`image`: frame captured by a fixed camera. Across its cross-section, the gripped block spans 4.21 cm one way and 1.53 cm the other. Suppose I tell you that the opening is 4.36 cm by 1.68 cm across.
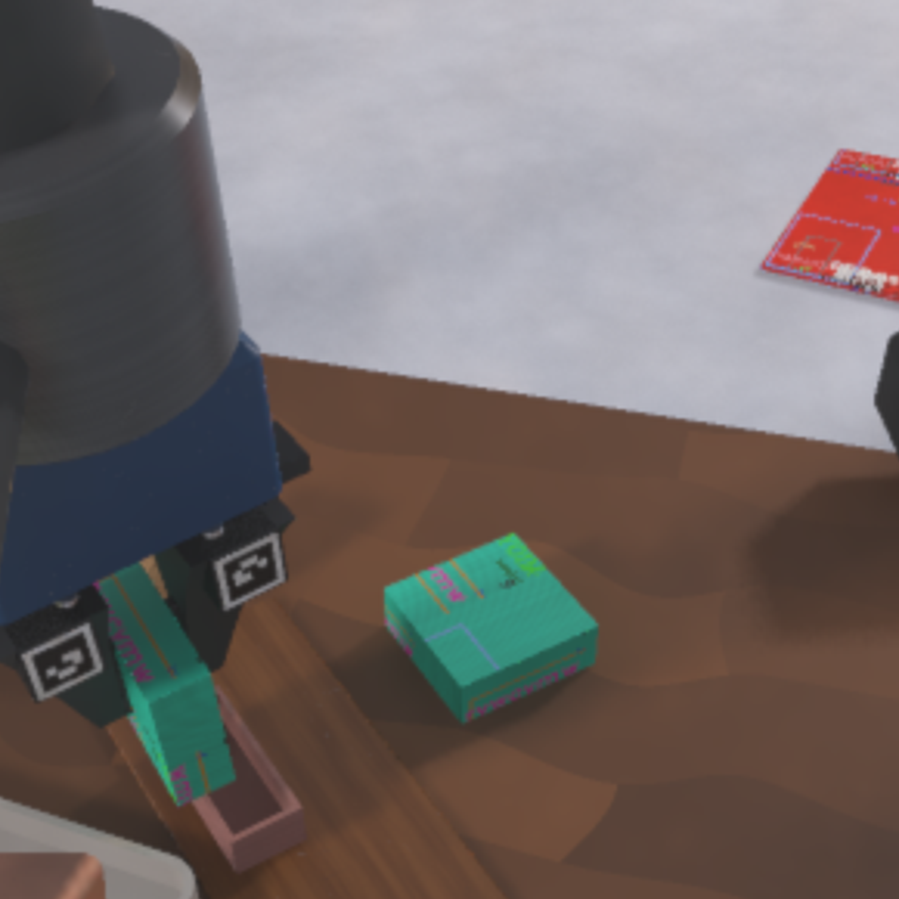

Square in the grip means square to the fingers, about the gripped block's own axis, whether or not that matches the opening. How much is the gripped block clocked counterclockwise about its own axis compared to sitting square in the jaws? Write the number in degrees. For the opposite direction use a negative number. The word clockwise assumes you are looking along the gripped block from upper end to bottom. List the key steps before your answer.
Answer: Across its bottom, its midline runs from (144, 745) to (199, 719)
Square in the fingers, that would run from (144, 746) to (198, 718)
So it's rolled about 2° clockwise
So: -2
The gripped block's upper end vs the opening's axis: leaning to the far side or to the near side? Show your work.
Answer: If it were straight, the gripped block would be seen about 40° from end-on
It's seen about 37° from end-on
Its upper end leans 40 - 37 = 3° to the near side, so its bottom points to the far side
So: near side
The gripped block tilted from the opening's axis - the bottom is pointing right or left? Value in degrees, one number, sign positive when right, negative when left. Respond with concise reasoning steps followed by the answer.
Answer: Bottom at (171, 732)
30 mm back along its center line: (150, 657)
If it were straight, that would be at (153, 652)
The difference has a component of 3.3 px left
At about 4.28 px/mm, that's 3.3 / 4.28 = 0.8 mm
Its upper end leans asin(0.8 / 30) = 2° that way, so its bottom points right
So: +2
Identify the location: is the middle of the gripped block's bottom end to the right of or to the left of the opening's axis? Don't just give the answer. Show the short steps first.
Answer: Bottom at (171, 732), opening at (223, 760)
Gap along the axis ≈ 10.9 mm
Pushed straight in, it lands at (178, 759)
Its miss has a component of 44.6 px left
Scale that way ≈ 3.95 px/mm
Offset = 44.6 / 3.95 = 11.3 mm
So: left
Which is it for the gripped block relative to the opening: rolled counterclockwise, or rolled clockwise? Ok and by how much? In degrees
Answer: 1° clockwise
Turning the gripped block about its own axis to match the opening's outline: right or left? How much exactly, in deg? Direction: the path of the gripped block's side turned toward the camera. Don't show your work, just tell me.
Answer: 1° right
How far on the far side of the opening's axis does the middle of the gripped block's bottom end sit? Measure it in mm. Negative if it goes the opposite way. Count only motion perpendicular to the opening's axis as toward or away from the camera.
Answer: +3.4
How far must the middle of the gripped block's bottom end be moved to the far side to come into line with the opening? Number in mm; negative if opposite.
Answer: -3.4
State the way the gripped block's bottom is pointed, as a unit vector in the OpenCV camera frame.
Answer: [0.12, 0.65, 0.75]
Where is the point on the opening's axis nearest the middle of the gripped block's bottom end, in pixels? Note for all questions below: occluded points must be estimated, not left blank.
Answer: (218, 733)
